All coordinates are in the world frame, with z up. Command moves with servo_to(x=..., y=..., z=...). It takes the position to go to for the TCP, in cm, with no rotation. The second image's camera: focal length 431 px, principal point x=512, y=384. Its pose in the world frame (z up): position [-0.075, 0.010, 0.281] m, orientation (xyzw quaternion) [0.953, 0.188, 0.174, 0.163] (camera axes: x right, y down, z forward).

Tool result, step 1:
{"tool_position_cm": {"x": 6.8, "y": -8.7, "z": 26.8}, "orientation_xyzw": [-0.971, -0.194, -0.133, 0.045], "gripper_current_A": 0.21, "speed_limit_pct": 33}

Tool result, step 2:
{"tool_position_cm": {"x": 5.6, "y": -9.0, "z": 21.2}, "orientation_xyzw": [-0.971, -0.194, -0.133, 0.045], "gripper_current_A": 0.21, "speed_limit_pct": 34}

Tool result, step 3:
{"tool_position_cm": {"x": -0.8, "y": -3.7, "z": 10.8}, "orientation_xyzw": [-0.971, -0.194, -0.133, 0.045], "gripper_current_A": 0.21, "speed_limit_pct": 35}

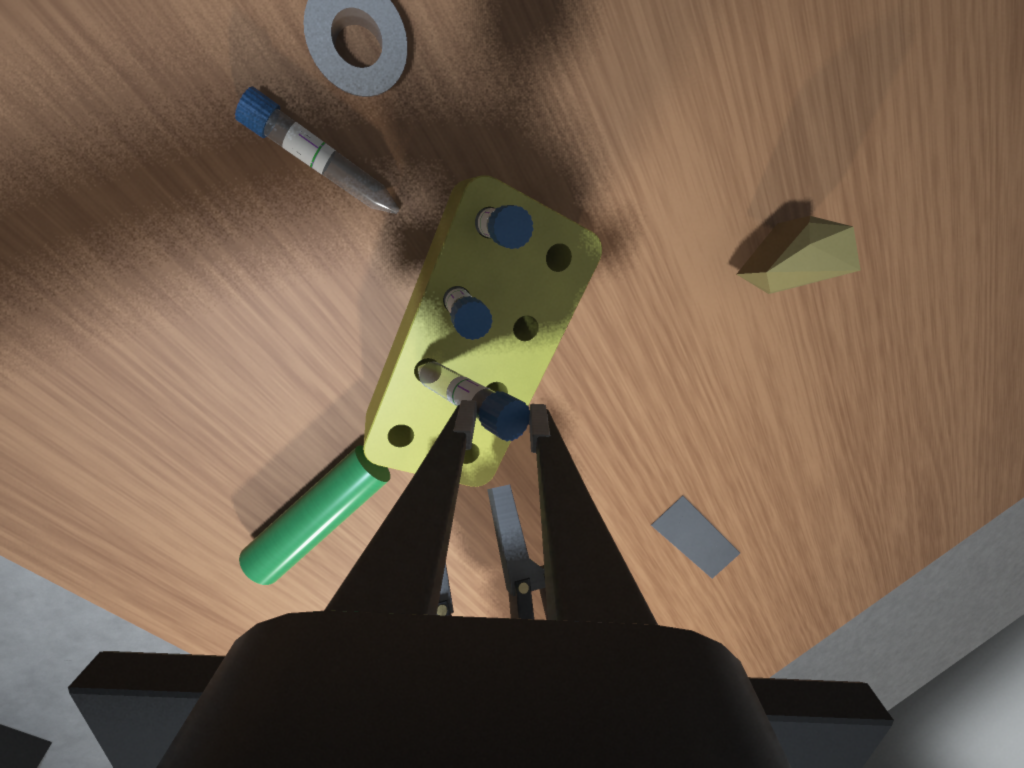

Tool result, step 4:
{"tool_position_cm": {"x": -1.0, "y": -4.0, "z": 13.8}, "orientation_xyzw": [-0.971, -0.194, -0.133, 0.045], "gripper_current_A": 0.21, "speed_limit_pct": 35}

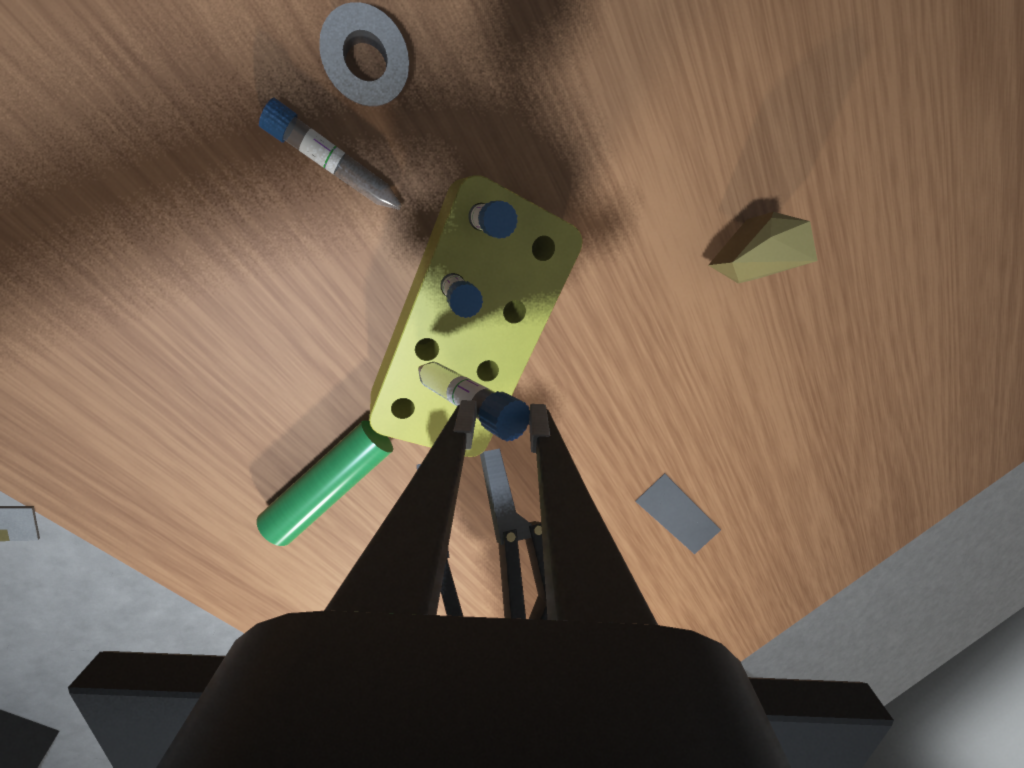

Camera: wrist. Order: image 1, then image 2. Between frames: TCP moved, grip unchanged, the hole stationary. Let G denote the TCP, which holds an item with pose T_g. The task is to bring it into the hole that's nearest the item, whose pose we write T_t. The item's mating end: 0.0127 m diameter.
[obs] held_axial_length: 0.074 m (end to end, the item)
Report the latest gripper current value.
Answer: 0.21 A

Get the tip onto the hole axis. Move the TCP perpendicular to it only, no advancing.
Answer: servo_to(x=-0.3, y=-4.0, z=13.8)

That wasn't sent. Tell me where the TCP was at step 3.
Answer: {"x": -0.8, "y": -3.7, "z": 10.8}

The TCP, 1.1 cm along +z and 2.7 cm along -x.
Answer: servo_to(x=-3.7, y=-4.0, z=14.9)
